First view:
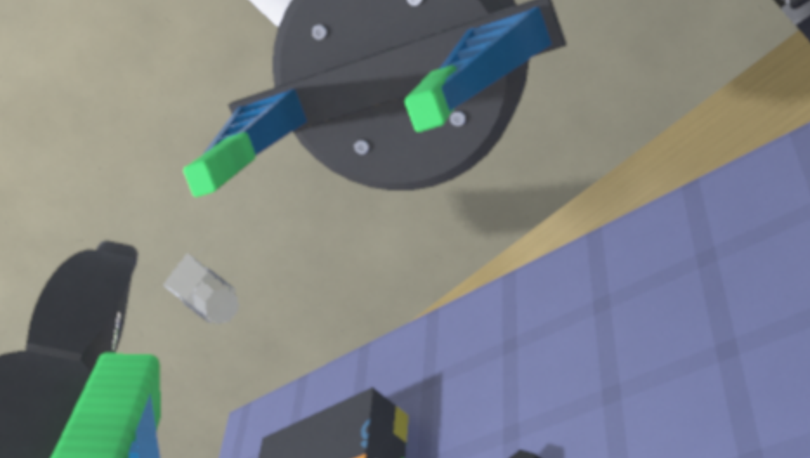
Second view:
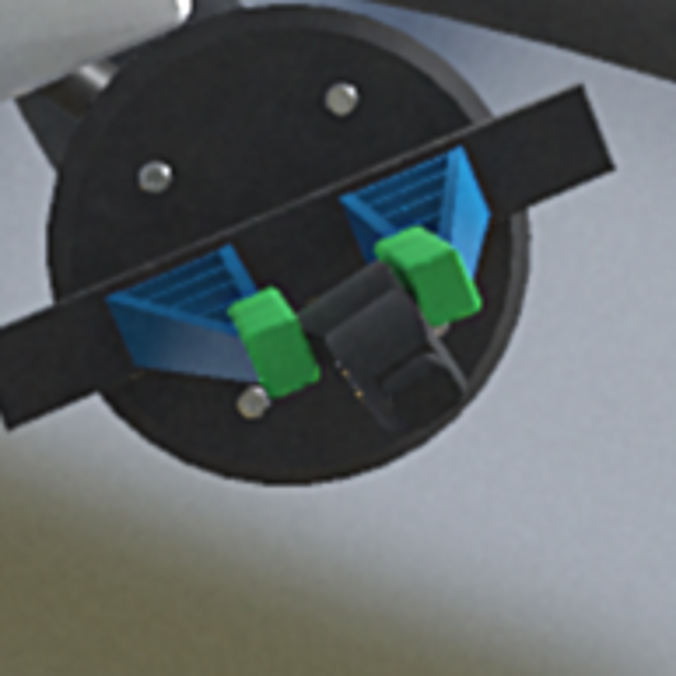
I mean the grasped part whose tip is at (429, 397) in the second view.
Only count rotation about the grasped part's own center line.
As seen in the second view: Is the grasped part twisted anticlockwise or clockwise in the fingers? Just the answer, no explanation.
anticlockwise
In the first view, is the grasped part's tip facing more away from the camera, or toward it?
away
